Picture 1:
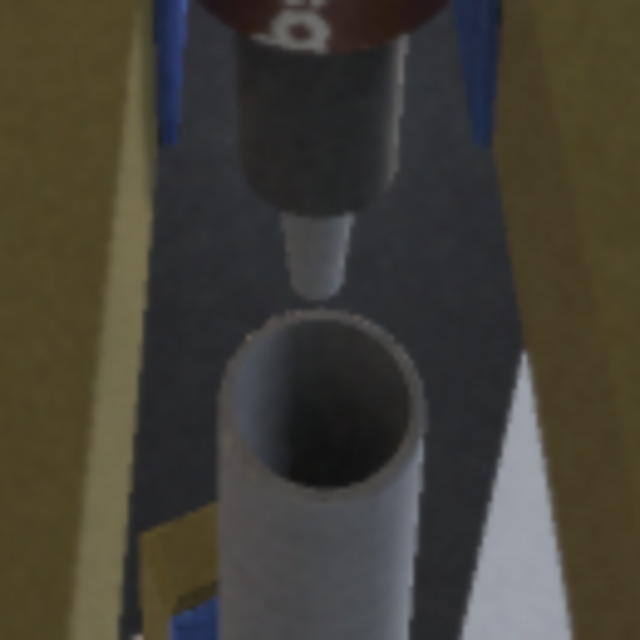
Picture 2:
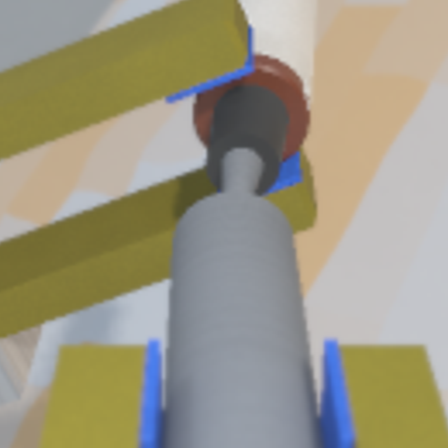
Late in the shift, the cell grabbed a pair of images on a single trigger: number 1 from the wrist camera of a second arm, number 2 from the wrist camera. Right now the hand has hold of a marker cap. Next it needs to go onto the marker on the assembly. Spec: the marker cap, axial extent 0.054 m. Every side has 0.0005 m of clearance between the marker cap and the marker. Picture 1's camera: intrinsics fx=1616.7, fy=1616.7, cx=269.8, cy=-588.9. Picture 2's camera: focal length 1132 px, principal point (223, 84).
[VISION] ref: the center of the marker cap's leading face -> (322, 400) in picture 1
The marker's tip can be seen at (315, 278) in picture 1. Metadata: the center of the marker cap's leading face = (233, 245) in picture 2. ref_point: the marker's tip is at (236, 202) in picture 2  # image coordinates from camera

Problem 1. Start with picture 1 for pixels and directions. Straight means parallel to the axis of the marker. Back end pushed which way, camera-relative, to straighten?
Toward the camera.

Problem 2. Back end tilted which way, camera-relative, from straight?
Away from the camera.

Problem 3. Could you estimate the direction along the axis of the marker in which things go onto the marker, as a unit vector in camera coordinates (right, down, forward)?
[0.00, -0.95, -0.30]

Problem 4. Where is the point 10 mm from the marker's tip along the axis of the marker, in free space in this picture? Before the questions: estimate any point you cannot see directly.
(314, 387)

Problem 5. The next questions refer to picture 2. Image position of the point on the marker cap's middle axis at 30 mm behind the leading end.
(239, 394)

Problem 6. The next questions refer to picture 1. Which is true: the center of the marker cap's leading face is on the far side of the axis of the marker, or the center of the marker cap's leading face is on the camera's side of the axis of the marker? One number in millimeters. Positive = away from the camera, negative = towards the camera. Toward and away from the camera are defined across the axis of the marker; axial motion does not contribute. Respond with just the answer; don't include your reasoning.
1.1

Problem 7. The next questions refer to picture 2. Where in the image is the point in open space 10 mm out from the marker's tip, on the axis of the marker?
(229, 241)

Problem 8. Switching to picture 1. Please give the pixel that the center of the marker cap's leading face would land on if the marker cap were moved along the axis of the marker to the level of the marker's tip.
(325, 267)

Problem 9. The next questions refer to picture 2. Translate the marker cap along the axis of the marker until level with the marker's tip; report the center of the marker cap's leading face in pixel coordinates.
(241, 196)

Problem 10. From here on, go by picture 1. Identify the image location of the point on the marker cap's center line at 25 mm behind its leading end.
(314, 607)

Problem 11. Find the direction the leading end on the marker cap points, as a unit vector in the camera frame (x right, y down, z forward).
[0.01, -0.91, -0.40]
